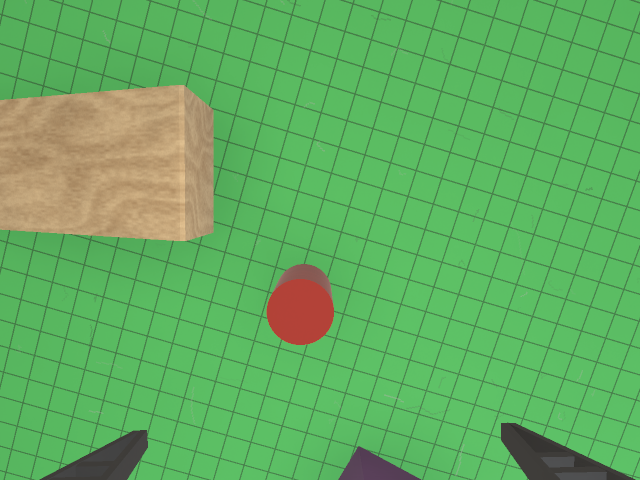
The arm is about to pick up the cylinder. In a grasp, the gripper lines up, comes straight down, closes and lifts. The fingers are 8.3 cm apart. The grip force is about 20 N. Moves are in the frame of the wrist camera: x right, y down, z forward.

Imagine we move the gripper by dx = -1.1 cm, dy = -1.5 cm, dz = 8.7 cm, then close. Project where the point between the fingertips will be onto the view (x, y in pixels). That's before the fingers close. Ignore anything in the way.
[297, 309]

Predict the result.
It's held firmly, and lifts cleanly.

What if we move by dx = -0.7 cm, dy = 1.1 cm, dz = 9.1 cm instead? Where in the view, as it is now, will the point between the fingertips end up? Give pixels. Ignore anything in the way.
[305, 365]
